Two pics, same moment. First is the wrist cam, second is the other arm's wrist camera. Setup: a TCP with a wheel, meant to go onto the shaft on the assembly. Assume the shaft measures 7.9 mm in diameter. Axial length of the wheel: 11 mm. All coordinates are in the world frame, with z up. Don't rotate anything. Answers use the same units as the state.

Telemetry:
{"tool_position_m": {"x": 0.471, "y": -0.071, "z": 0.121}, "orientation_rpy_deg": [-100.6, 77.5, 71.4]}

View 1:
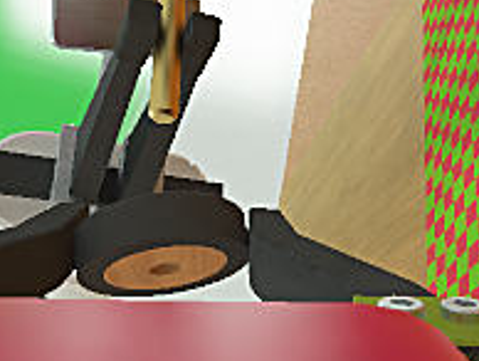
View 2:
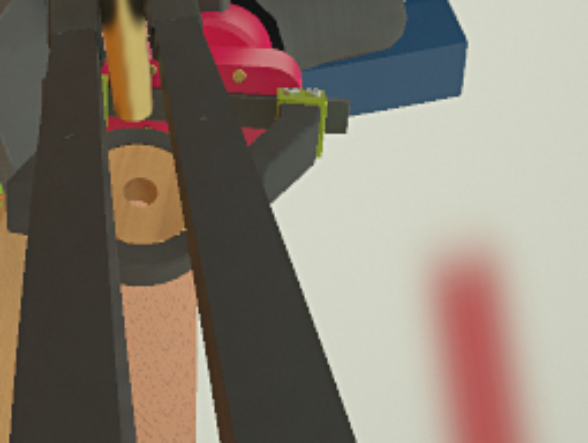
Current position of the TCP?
{"x": 0.471, "y": -0.071, "z": 0.121}
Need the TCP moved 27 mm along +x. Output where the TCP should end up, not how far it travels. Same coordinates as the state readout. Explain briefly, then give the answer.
Now at {"x": 0.471, "y": -0.071, "z": 0.121}
Move by {"x": 0.027, "y": 0.000, "z": 0.000}
x: 0.471 + 0.027 = 0.498
y: -0.071 + 0.000 = -0.071
z: 0.121 + 0.000 = 0.121
Answer: {"x": 0.498, "y": -0.071, "z": 0.121}
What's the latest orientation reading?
[-100.6, 77.5, 71.4]
